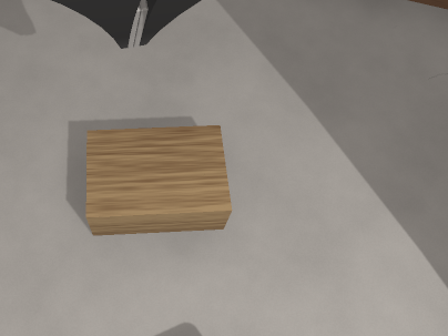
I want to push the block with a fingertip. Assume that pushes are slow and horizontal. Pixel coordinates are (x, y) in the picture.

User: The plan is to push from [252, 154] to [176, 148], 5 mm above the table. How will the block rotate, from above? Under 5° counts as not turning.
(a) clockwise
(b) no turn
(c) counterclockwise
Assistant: c

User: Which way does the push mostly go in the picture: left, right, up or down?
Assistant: left
